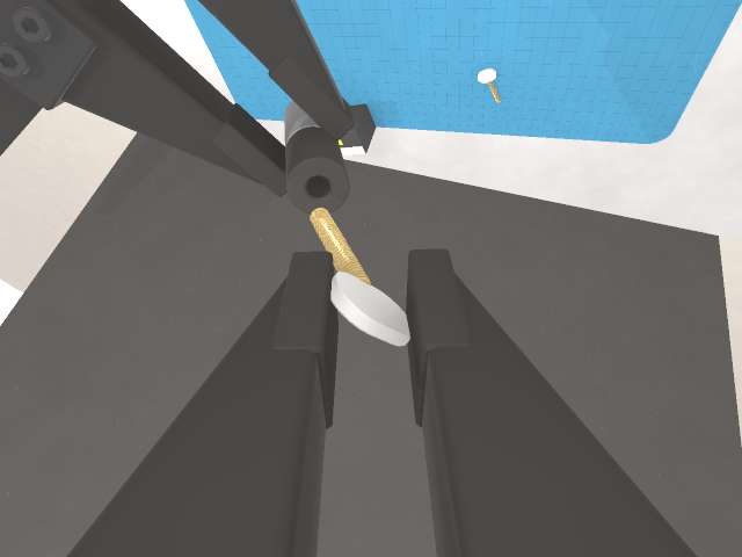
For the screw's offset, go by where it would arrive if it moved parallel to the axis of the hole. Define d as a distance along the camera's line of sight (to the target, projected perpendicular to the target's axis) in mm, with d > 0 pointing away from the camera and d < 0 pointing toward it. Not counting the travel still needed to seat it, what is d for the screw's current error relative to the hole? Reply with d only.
2.8
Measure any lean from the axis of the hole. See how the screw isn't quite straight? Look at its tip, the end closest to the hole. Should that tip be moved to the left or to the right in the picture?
Right
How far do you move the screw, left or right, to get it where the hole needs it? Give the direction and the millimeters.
0.7 mm right
